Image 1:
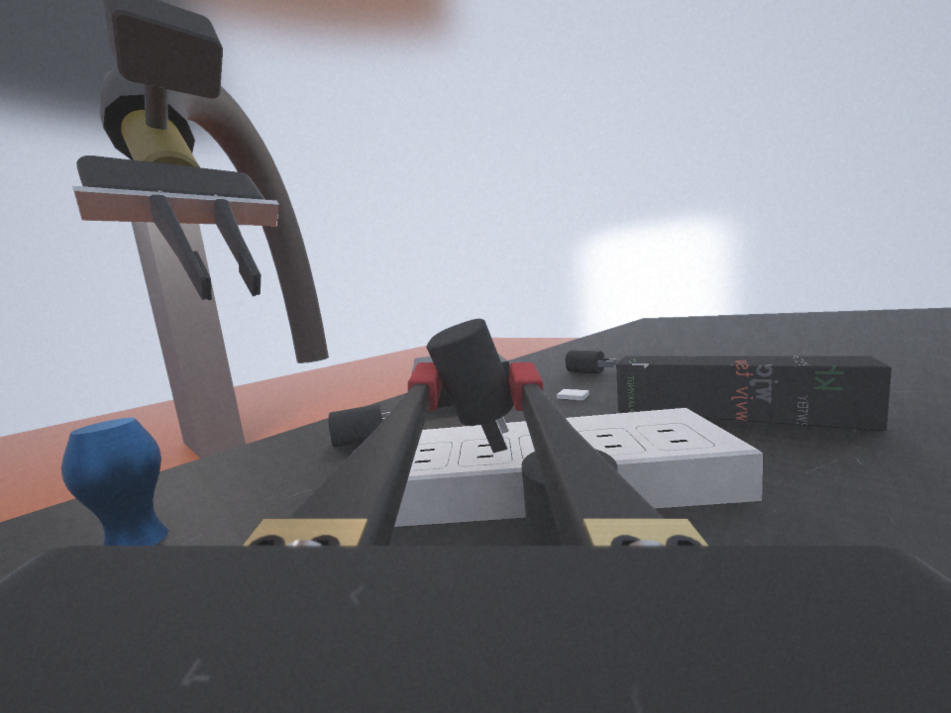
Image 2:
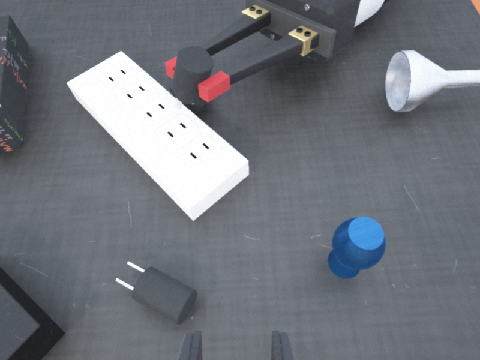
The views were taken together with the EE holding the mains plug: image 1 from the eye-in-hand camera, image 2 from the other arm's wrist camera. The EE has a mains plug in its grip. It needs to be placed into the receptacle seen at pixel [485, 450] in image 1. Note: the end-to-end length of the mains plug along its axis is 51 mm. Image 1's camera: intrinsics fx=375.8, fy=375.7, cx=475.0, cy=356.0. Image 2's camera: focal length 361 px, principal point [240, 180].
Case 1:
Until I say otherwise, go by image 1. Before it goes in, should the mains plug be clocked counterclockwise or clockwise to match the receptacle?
counterclockwise
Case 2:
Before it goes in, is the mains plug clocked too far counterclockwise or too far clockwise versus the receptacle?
clockwise
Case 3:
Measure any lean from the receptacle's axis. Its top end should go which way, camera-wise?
Away from the camera.
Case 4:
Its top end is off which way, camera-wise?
Toward the camera.
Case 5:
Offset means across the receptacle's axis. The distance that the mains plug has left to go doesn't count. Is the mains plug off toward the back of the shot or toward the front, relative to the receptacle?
Toward the front
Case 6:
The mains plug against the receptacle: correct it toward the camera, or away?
away
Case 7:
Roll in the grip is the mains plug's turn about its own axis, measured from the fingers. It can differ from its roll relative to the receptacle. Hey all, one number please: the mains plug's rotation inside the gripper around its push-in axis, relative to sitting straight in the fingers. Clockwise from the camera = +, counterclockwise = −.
7°
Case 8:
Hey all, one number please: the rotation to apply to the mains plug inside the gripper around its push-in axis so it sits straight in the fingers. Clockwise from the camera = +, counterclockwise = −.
-7°
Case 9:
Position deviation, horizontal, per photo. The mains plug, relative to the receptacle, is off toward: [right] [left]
Right
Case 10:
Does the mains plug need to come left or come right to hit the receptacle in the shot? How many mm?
Left, 8 mm
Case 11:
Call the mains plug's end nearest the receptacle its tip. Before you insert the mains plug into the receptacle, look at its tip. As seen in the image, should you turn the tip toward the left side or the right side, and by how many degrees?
The left side, 16 degrees
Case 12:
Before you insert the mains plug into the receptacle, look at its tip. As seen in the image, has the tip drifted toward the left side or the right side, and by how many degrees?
The right side, 16 degrees
